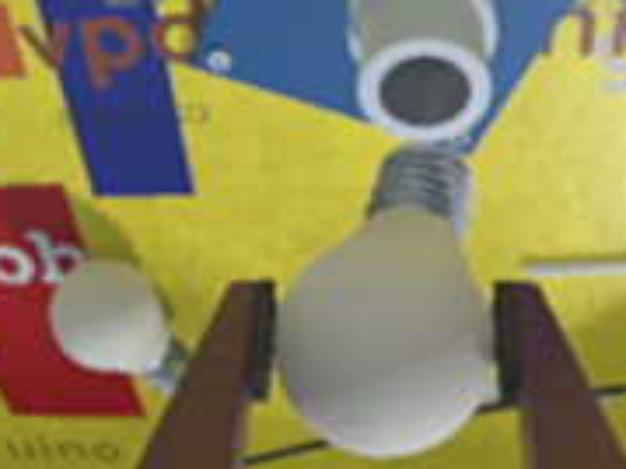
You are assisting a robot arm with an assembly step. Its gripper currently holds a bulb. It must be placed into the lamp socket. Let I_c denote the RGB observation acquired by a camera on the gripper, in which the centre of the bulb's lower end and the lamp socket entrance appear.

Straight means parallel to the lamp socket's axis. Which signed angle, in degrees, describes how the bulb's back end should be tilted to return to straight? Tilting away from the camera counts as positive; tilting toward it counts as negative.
+2°

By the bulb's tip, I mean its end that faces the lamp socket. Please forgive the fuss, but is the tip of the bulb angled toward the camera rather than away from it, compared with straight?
No

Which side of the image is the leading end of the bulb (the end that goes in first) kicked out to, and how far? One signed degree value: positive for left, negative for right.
-11°
